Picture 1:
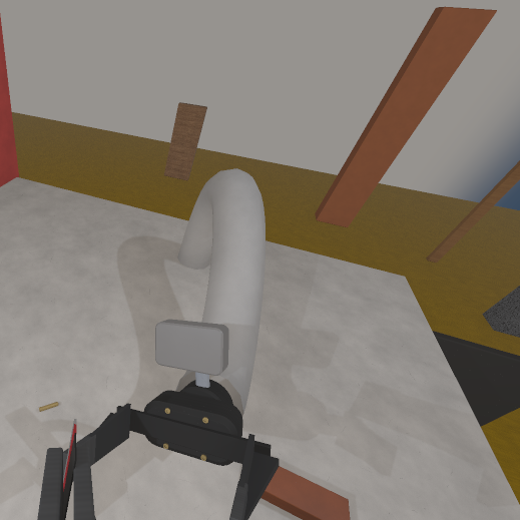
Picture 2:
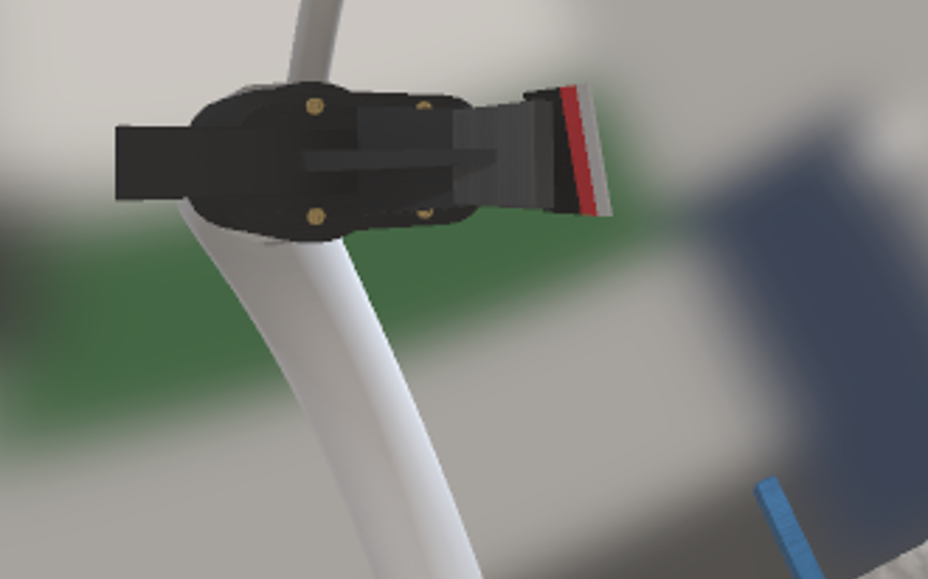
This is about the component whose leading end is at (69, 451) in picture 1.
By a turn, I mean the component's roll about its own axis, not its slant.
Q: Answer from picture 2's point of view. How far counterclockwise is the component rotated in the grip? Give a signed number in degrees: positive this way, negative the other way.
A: 10
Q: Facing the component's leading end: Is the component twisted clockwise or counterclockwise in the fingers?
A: Counterclockwise
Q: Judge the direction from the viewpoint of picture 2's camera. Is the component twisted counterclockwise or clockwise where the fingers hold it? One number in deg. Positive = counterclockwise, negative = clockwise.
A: 10
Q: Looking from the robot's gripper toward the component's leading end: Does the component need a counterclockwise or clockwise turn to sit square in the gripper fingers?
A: Counterclockwise
